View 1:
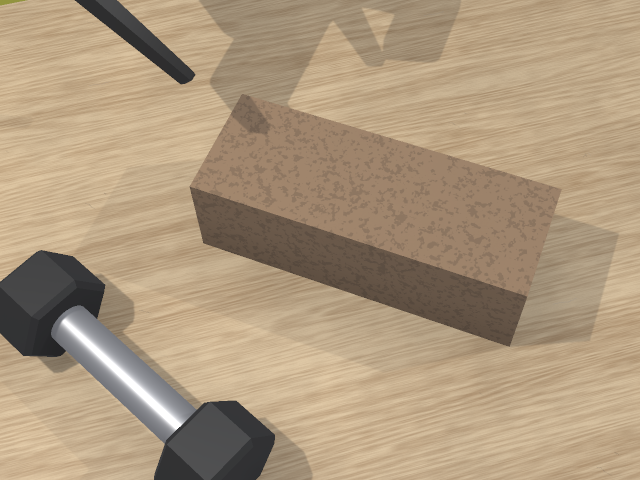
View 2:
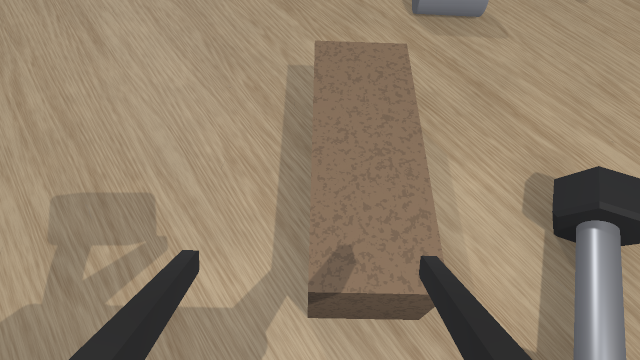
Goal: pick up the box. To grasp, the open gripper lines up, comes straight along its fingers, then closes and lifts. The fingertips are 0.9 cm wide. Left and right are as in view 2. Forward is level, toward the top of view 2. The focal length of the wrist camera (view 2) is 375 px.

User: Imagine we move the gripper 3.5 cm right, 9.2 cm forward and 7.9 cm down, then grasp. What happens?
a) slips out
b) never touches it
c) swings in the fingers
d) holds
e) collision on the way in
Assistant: d

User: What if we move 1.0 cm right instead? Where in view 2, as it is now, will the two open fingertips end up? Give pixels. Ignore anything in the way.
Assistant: [227, 260] and [447, 265]

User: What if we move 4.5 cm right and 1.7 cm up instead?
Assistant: [321, 243] and [563, 249]

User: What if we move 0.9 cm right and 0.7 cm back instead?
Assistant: [221, 278] and [447, 283]

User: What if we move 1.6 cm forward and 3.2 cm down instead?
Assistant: [221, 250] and [397, 255]
